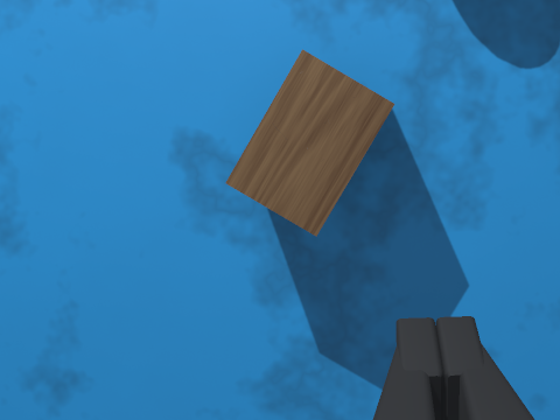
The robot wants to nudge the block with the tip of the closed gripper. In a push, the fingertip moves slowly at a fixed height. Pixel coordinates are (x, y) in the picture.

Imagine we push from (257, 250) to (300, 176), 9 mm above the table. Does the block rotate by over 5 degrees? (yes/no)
no
